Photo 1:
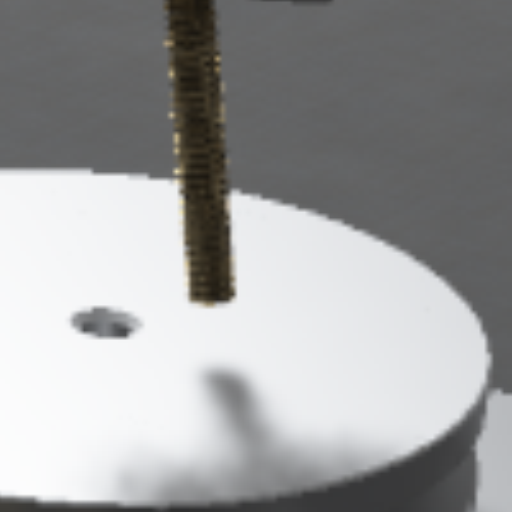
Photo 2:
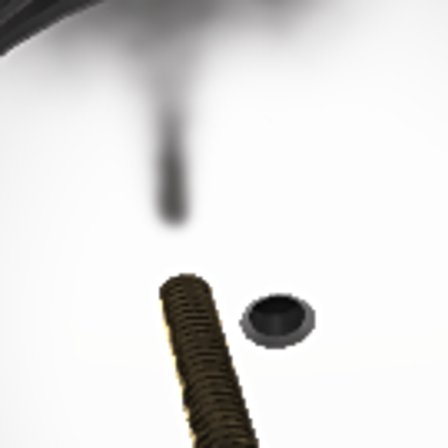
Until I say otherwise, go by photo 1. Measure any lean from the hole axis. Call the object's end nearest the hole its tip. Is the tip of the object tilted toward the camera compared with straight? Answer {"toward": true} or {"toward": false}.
{"toward": true}

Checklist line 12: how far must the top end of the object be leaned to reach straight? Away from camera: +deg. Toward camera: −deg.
-2°

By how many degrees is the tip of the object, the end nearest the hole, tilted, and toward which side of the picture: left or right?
8° to the right

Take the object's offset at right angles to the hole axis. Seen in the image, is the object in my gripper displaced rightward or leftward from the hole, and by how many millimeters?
Rightward, 12.1 mm

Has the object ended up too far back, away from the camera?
No

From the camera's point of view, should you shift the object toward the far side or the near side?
The far side

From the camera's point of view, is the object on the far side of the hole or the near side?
The near side
